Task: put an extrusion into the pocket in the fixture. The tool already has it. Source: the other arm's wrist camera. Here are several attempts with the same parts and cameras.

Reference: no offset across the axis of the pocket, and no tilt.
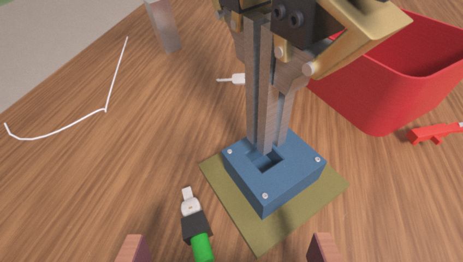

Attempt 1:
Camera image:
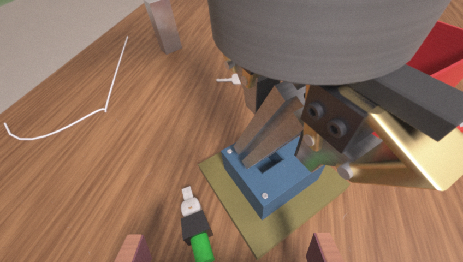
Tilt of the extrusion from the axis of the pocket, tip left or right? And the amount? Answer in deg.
16.0 deg left
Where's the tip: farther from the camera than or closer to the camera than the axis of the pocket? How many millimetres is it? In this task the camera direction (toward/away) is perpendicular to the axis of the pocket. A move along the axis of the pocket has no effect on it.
4.4 mm closer
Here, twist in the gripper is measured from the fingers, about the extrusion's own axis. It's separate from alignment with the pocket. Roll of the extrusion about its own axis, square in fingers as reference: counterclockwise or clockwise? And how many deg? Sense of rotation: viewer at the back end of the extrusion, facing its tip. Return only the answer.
0.3 deg counterclockwise
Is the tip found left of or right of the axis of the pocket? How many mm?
10.7 mm left
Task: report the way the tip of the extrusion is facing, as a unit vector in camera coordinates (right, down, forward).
[-0.17, 0.34, 0.93]

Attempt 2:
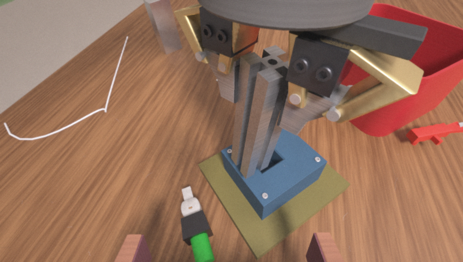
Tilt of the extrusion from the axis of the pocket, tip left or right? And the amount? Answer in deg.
7.1 deg left
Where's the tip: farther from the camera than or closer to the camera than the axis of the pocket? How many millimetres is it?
12.3 mm closer
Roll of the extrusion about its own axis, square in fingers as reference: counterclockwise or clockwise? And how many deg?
19.3 deg clockwise
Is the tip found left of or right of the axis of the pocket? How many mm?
11.5 mm left
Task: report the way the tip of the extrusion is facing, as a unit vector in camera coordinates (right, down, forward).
[-0.05, 0.61, 0.79]

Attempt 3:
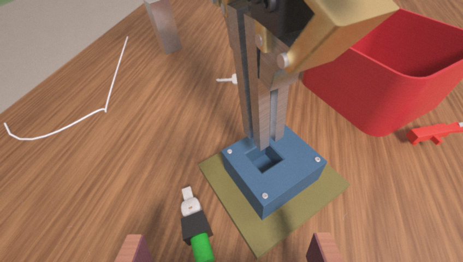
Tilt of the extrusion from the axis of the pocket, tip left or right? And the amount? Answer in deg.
2.8 deg right
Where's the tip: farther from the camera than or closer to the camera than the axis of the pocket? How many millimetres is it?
0.4 mm closer
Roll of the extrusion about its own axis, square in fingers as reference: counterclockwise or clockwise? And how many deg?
8.5 deg counterclockwise
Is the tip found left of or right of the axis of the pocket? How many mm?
1.9 mm left
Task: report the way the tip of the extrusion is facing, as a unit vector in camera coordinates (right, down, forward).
[0.13, 0.60, 0.79]

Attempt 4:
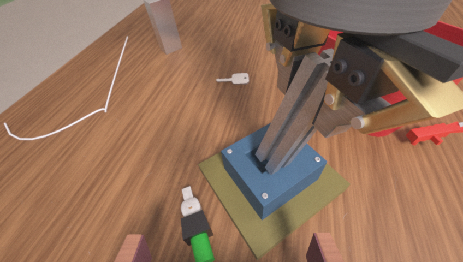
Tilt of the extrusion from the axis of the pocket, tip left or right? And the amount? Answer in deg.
14.4 deg left
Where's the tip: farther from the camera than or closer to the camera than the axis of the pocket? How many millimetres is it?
5.3 mm closer
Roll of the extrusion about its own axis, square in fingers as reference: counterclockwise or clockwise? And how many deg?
11.6 deg counterclockwise
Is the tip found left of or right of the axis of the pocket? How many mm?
6.7 mm right
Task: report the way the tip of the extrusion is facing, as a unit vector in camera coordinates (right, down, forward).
[-0.18, 0.61, 0.77]

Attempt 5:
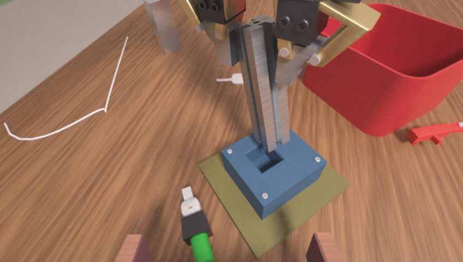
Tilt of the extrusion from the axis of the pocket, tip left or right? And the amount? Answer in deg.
10.0 deg right
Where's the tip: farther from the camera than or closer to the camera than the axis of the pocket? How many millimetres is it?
8.6 mm farther
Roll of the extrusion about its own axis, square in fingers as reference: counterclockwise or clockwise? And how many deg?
26.1 deg clockwise
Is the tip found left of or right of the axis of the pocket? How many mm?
4.7 mm right
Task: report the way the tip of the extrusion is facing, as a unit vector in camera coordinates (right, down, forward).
[0.21, 0.75, 0.63]

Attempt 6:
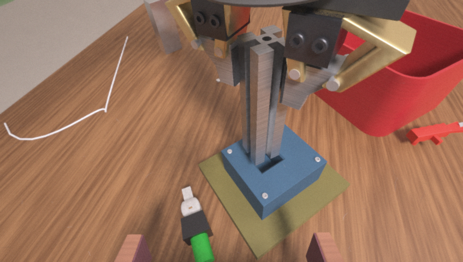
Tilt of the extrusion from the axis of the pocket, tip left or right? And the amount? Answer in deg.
0.0 deg
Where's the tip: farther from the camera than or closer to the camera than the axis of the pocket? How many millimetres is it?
3.9 mm closer
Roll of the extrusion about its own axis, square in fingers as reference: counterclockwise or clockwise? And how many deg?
30.8 deg clockwise
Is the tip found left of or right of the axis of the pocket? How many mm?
3.2 mm left
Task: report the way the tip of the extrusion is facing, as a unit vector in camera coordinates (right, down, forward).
[0.07, 0.64, 0.76]
